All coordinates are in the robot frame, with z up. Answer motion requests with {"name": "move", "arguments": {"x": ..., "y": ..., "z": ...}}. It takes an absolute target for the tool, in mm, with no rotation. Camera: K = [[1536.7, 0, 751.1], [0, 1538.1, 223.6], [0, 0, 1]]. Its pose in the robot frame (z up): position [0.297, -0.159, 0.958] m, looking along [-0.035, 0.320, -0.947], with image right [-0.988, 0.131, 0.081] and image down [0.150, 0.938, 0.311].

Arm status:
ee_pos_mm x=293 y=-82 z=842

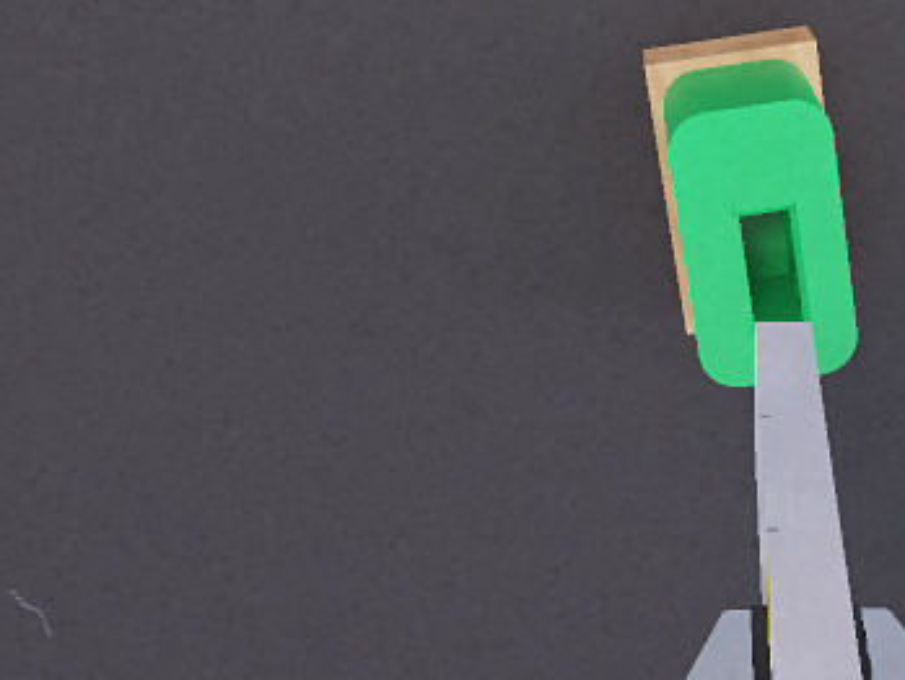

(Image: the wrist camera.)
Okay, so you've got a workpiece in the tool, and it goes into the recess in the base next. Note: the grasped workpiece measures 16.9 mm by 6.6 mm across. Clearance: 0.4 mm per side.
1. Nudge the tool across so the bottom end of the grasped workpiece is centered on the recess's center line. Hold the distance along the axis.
{"name": "move", "arguments": {"x": 290, "y": -81, "z": 842}}
